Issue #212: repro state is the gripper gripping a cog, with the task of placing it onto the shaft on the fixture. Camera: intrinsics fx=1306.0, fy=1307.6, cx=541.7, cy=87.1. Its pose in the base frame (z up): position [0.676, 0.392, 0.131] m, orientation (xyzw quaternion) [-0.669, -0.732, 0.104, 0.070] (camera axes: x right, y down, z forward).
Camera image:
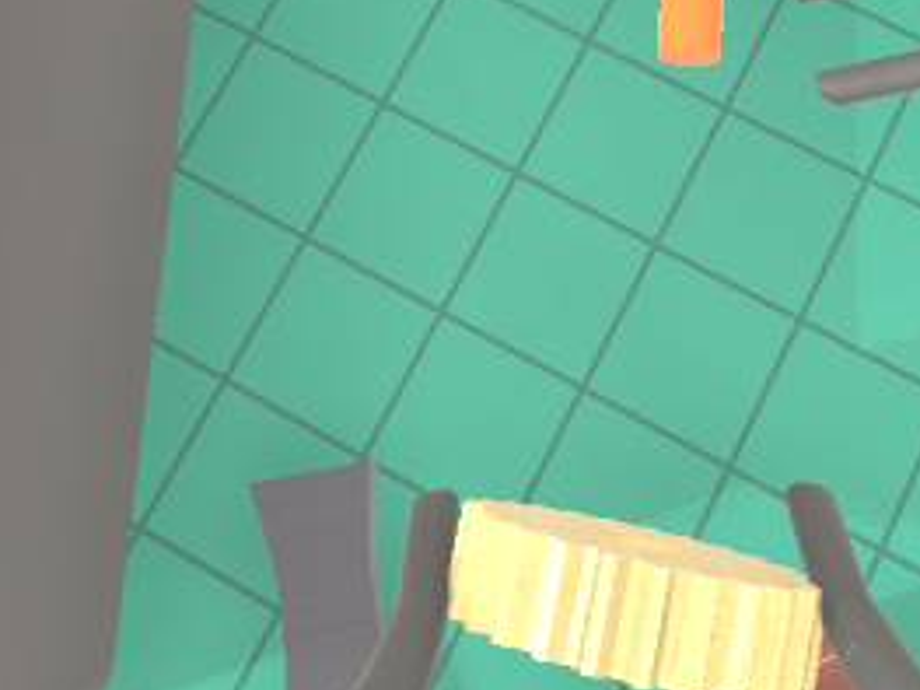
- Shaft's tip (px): (688, 57)
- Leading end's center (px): (644, 542)
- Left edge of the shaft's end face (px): (657, 54)
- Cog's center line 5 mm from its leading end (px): (633, 597)
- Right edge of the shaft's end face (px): (719, 59)
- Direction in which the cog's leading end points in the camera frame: [0.21, -0.95, 0.22]
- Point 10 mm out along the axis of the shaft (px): (681, 152)
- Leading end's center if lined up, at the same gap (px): (654, 544)
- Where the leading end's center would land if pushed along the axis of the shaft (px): (678, 59)
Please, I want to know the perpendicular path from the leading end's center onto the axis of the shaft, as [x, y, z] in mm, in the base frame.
[0.0, 0.9, 1.3]
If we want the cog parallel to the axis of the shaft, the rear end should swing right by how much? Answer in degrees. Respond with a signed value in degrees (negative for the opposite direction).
7
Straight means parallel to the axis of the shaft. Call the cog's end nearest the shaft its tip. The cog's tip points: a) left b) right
b
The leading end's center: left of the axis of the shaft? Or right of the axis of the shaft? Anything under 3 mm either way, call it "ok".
ok
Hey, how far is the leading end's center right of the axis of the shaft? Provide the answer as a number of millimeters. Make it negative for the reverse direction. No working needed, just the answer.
-1.0
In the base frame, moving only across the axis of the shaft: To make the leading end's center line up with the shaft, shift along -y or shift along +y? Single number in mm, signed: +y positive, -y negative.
0.9
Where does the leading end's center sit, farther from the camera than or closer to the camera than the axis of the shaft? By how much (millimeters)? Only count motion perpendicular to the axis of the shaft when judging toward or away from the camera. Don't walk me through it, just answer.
1.3 mm farther
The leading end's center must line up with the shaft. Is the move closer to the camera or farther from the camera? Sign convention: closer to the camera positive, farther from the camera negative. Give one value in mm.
1.3
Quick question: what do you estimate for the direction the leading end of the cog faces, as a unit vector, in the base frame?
[-0.99, 0.12, 0.02]
